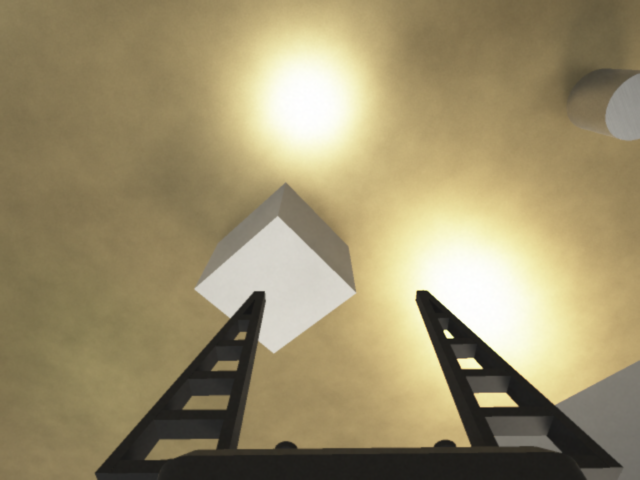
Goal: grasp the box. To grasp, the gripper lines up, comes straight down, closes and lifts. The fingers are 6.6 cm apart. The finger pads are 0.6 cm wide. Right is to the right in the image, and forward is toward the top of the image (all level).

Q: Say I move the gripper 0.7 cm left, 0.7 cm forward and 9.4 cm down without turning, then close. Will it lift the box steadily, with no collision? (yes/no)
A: no

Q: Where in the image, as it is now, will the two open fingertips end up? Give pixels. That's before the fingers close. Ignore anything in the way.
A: (270, 205) and (372, 205)

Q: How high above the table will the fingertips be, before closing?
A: 2.5 cm
